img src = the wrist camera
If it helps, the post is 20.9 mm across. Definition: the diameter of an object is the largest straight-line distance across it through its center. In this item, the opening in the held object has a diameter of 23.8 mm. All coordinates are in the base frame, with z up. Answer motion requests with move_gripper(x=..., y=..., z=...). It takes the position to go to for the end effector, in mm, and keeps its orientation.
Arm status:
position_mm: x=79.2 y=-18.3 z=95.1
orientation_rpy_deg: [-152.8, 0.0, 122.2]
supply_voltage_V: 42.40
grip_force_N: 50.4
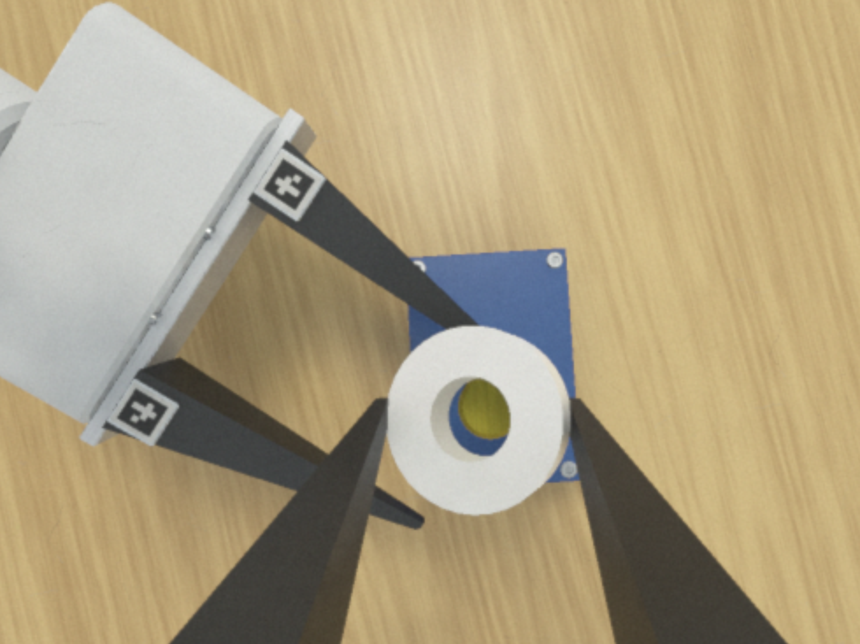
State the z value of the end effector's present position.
95.1

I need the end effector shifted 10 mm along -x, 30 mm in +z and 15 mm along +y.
move_gripper(x=69.2, y=-3.3, z=125.1)
